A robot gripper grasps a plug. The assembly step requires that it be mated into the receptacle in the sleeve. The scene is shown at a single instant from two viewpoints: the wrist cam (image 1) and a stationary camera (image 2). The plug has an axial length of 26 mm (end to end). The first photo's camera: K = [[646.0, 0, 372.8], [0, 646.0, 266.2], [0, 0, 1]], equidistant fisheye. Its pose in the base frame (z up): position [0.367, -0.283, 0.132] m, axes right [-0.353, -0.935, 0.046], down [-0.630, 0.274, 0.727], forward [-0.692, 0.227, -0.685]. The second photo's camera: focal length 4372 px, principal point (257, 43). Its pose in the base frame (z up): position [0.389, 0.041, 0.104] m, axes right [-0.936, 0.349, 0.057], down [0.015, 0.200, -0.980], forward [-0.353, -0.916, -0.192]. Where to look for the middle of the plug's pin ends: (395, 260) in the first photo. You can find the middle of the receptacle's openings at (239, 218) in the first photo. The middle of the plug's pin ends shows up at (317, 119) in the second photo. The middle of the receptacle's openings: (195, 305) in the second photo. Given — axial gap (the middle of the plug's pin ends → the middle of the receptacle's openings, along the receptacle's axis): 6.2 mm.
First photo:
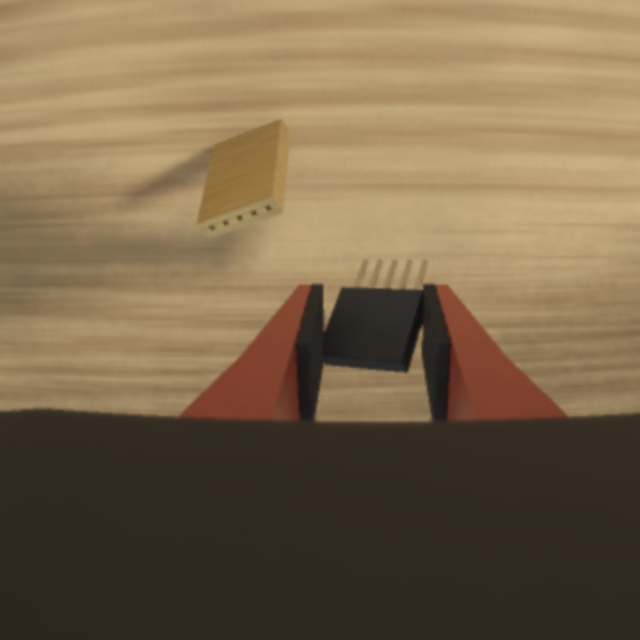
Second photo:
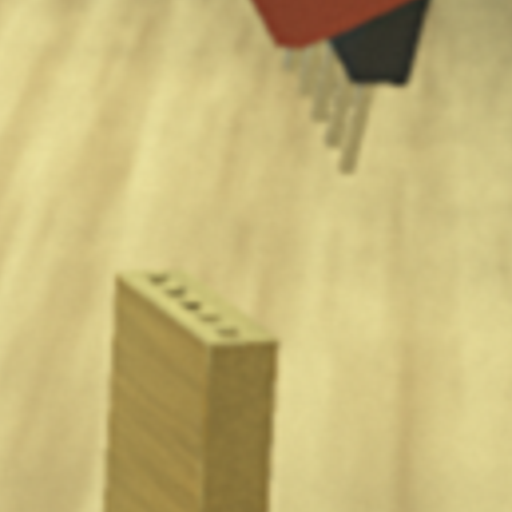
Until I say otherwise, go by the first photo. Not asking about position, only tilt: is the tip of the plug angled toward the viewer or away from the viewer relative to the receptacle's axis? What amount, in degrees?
10 deg toward
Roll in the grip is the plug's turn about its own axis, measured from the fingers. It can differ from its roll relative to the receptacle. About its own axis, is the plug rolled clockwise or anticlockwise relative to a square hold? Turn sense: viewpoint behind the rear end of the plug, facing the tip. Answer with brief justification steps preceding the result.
Across its tip, its midline runs from (364, 260) to (428, 261)
Square in the fingers, that would run from (362, 252) to (429, 268)
So it's rolled about 20° anticlockwise
Final answer: Anticlockwise
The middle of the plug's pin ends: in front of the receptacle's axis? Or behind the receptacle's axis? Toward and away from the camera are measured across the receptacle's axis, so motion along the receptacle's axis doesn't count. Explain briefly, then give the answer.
The first photo: tip at (395, 260), receptacle at (239, 218)
The second photo: tip at (317, 119), receptacle at (195, 305)
Let g be the gap along the axis, d the offset away from the first photo's camera, and s the offset to the right in the first photo
s ≈ 34.0 mm
In the first photo it looks 3.9 mm out along the axis: 0.68 g + 0.72 d - 0.13 s = 3.9
In the second photo it looks 14.4 mm out along the axis: 0.97 g - 0.02 d + 0.25 s = 14.4
Solving: g = 6.2 mm, d = 5.7 mm
Final answer: Behind
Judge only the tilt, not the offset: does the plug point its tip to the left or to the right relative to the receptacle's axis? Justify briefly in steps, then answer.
Tip at (395, 260)
20 mm back along its center line: (369, 339)
If it were straight, that would be at (402, 334)
The difference has a component of 31.3 px to the left
At about 5.02 px/mm, that's 31.3 / 5.02 = 6.2 mm
Its rear end leans asin(6.2 / 20) = 18° that way, so its tip points to the right
Final answer: Right
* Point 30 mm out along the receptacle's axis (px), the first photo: (223, 329)
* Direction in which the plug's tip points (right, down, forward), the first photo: [0.28, -0.79, 0.55]
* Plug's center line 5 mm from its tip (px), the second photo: (331, 62)
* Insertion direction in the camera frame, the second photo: [-0.06, 0.98, 0.19]
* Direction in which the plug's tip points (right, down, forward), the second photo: [-0.20, 0.85, 0.50]
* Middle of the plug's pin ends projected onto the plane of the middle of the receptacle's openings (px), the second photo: (313, 199)
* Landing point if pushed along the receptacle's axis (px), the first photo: (393, 240)
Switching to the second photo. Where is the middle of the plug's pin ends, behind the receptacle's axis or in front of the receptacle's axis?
Behind
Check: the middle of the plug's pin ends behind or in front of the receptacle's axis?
Behind
